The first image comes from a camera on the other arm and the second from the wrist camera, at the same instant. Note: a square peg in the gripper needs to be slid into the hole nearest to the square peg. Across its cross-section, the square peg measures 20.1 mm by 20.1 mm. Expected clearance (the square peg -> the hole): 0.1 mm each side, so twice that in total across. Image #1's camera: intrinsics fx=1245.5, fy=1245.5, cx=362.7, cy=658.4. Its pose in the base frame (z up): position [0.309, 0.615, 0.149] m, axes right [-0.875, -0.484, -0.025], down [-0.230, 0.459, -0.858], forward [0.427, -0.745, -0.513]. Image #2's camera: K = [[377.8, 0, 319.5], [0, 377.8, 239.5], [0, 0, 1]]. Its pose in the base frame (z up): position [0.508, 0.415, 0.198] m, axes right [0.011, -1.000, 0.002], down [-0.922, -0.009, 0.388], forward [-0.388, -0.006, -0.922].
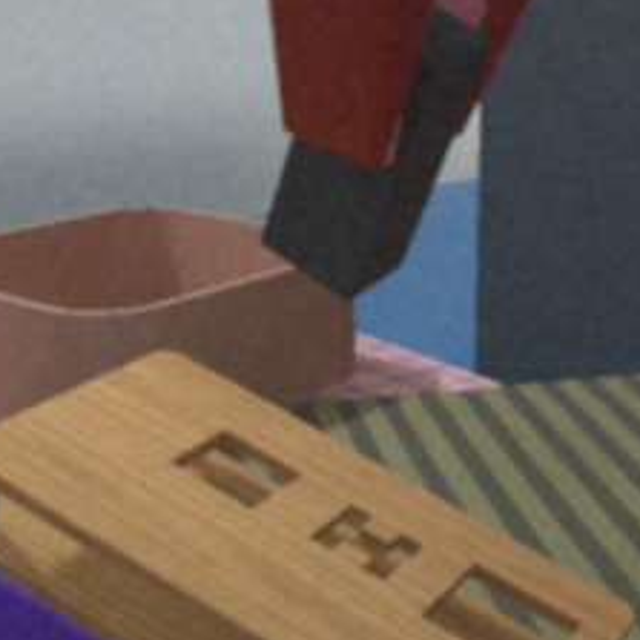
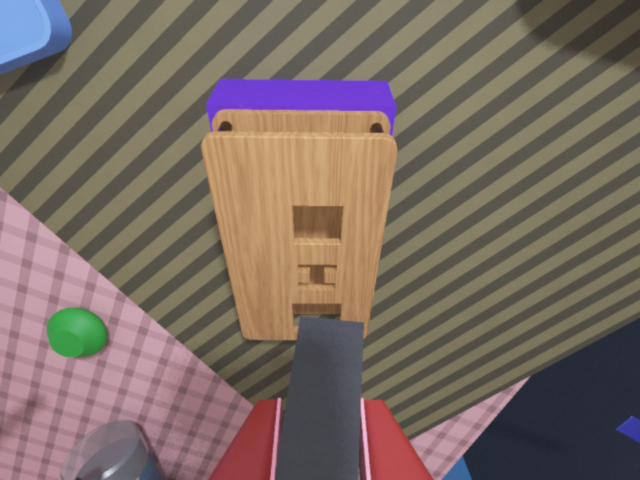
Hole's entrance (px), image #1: (238, 467)
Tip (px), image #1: (332, 255)
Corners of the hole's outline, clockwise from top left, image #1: (170, 461), (227, 429), (304, 473), (251, 508)
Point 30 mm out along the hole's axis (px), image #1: (270, 339)
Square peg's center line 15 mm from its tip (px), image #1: (357, 184)
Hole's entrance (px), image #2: (317, 226)
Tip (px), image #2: (331, 333)
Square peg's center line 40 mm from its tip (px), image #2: (317, 472)
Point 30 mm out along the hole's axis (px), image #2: (316, 279)
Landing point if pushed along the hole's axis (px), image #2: (329, 236)
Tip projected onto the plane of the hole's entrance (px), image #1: (273, 472)
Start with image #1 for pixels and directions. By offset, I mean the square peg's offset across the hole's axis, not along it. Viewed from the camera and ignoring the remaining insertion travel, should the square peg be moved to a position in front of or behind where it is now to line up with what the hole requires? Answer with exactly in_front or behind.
in_front
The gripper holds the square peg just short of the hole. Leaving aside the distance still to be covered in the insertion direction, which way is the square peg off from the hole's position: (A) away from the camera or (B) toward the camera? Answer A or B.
A
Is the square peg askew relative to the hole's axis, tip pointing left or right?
Left
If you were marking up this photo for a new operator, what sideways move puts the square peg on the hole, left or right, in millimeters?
Left, 7 mm
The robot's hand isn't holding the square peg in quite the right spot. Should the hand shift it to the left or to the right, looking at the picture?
It should shift it to the left.
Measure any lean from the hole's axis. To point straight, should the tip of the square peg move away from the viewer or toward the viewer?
toward
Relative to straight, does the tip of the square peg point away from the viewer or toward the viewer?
away
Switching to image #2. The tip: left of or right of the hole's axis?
Right
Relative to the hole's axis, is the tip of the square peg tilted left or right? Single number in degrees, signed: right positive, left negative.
6
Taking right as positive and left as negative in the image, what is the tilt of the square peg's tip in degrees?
6°
